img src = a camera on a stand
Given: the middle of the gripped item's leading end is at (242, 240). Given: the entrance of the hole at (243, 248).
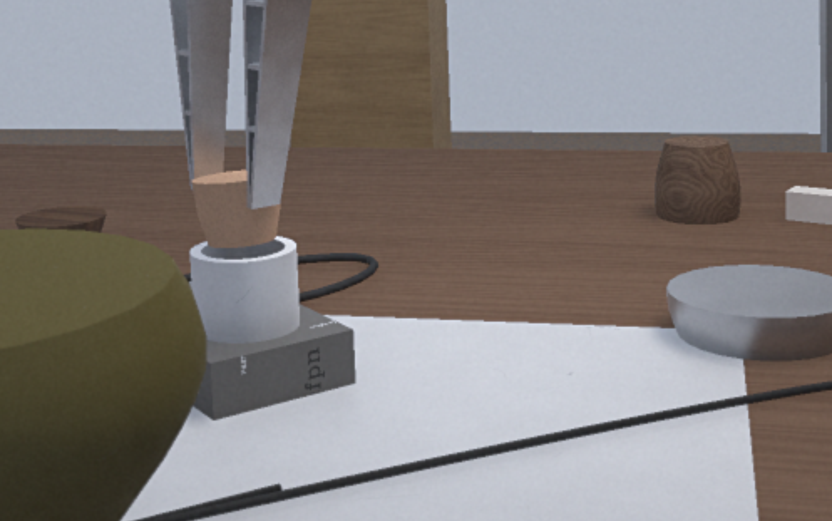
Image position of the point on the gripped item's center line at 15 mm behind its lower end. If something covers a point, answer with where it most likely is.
(238, 202)
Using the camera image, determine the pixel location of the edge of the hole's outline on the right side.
(285, 245)
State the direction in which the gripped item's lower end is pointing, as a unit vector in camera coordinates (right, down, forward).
[0.10, 0.99, 0.03]
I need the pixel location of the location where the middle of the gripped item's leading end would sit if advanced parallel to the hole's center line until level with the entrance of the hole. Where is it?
(242, 248)
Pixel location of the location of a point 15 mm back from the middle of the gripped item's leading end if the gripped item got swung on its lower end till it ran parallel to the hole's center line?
(240, 202)
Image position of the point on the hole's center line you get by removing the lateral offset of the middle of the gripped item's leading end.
(242, 240)
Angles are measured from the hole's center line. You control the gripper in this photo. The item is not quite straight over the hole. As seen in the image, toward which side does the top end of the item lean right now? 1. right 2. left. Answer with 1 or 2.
2
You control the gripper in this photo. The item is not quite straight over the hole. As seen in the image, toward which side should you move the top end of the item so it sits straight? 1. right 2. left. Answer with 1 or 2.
1
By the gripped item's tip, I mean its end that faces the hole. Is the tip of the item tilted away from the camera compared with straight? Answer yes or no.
no
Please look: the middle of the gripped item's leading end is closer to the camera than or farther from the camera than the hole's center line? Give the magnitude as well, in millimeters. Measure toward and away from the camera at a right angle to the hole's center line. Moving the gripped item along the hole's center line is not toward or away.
Hard to tell from this view: somewhere between 4.0 mm closer and 7.0 mm farther. A closer look or another angle would help.
